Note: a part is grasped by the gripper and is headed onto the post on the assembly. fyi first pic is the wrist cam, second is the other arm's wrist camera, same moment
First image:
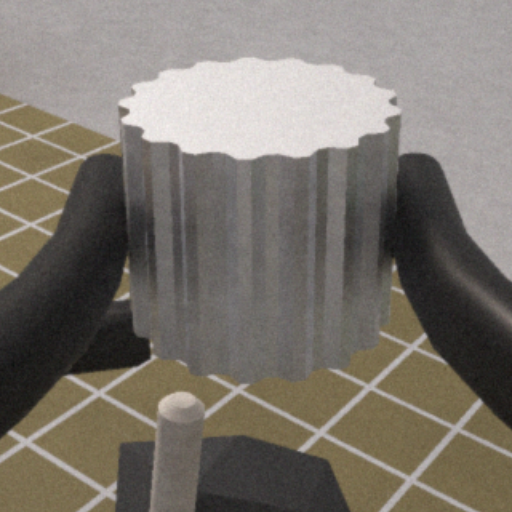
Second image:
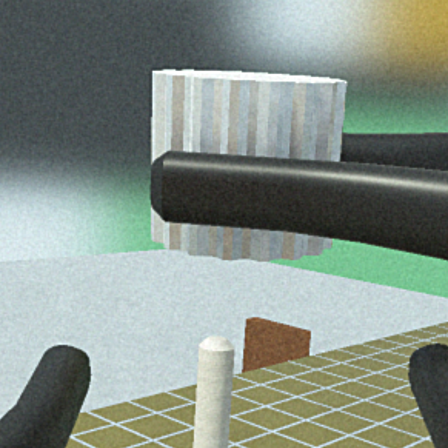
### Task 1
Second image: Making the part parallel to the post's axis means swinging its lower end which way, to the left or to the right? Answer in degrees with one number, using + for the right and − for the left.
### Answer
-1
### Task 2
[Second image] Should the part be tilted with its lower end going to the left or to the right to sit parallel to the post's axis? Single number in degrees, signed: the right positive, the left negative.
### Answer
-1
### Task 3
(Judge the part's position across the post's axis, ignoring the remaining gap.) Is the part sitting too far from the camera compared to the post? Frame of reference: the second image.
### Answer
Yes
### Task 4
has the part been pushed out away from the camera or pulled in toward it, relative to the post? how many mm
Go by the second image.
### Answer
pushed out away from the camera, 7.2 mm
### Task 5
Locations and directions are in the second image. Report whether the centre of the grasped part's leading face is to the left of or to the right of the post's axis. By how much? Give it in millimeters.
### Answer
right, 2.6 mm
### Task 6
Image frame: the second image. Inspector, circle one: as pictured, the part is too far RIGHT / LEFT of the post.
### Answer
Right
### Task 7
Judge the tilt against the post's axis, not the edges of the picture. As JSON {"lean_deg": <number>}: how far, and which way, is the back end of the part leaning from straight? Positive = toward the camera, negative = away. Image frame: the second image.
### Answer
{"lean_deg": 6}
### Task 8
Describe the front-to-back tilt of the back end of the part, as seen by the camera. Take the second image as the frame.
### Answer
Leaning toward the camera
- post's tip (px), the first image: [182, 399]
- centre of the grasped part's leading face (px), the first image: [259, 307]
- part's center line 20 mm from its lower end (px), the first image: [259, 137]
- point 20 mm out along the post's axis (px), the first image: [196, 248]
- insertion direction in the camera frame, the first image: [-0.10, 0.91, 0.41]
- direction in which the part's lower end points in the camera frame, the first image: [0.01, 0.91, 0.41]
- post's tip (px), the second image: [217, 338]
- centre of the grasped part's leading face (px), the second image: [241, 238]
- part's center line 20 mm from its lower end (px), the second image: [248, 103]
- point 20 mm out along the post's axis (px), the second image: [226, 204]
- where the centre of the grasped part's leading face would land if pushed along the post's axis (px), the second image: [235, 328]
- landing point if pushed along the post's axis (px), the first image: [246, 414]
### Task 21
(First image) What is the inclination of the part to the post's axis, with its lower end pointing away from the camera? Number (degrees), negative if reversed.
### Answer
0
